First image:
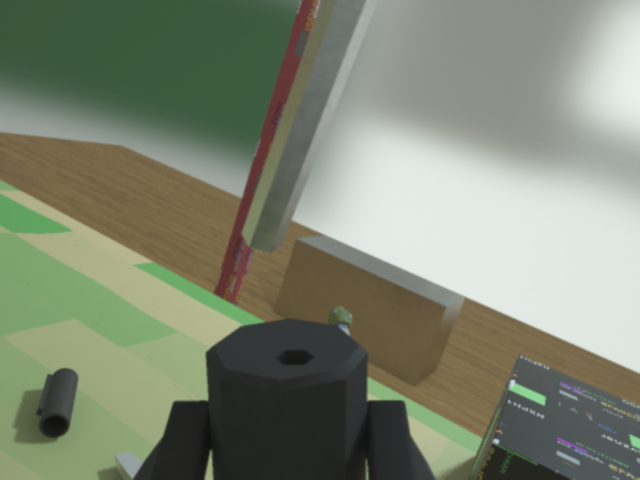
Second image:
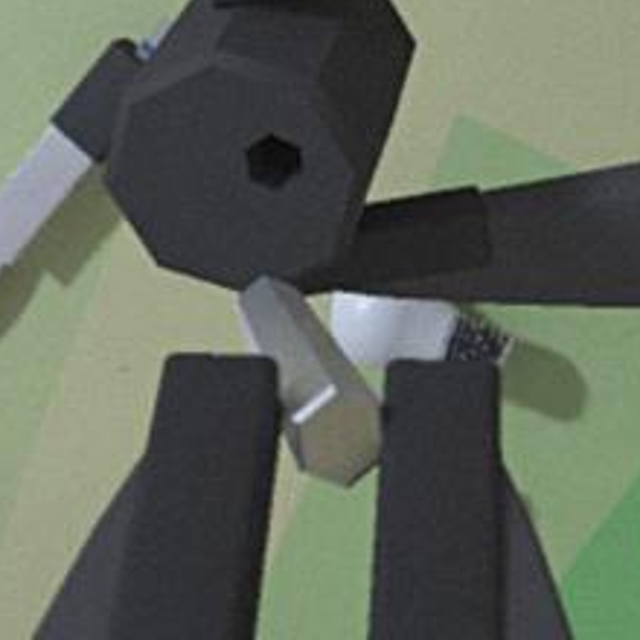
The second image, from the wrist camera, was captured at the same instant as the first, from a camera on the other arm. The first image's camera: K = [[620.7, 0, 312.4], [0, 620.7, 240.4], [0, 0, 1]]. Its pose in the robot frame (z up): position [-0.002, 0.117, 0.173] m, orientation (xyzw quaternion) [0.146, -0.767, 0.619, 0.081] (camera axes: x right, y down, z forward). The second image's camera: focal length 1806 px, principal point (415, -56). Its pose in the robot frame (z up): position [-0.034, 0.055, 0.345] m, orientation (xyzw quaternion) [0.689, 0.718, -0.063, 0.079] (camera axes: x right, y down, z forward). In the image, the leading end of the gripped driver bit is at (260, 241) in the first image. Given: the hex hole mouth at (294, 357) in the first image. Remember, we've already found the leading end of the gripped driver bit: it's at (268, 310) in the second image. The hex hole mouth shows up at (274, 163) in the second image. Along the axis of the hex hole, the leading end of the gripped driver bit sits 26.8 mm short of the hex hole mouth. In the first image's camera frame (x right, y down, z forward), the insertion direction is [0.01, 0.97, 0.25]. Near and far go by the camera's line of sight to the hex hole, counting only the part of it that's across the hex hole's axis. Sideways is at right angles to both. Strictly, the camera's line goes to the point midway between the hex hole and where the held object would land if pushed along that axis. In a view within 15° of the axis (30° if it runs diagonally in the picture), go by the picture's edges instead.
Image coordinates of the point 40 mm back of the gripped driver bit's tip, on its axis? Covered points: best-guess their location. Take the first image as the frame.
(330, 52)

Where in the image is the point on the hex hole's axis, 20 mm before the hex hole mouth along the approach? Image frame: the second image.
(238, 237)

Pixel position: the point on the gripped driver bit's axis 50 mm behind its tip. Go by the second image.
(312, 387)

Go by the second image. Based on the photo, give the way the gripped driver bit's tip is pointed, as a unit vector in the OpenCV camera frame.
[-0.16, 0.06, 0.99]

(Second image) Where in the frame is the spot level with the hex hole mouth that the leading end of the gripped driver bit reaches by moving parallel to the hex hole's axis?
(313, 203)

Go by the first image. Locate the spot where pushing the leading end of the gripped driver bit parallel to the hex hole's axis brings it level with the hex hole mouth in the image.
(265, 366)

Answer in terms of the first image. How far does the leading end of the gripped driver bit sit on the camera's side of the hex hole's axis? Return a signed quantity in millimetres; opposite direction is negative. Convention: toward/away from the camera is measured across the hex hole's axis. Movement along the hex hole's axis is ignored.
+4

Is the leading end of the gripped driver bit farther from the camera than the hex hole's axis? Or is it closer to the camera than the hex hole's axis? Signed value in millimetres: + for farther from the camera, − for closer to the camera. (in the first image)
-4

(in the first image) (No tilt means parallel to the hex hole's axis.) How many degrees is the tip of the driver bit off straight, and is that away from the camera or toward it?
22°, away from the camera

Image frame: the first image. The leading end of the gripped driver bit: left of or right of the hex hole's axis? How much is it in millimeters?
Left, 6 mm

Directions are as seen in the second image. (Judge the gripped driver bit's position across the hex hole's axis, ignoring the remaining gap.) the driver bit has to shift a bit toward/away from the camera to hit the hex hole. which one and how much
toward, 3 mm

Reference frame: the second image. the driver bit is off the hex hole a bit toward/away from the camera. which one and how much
away, 3 mm
